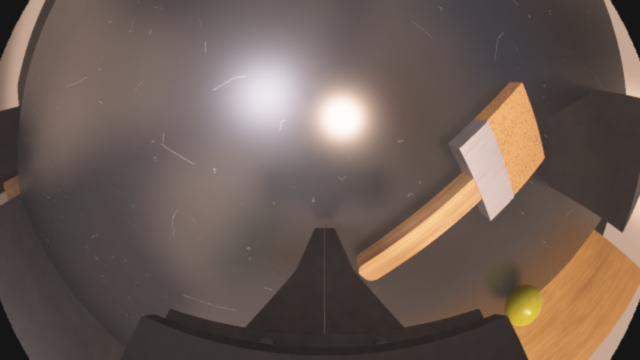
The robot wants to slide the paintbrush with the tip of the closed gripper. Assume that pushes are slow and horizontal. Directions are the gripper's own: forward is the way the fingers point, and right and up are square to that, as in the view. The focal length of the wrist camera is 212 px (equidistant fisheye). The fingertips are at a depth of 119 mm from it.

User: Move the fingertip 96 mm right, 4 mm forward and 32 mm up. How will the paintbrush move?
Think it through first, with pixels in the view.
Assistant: The push goes from (324, 230) to (478, 176).
In the view, it goes mostly right.
The center of mass is at (481, 176).
The push's line passes through the center of mass.
Pushing right, through the center of mass, slides it with almost no turn.
Answer: It slides along with almost no turn.

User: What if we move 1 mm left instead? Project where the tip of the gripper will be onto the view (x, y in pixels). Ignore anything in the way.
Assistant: (323, 230)

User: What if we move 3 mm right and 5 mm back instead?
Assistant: (329, 235)
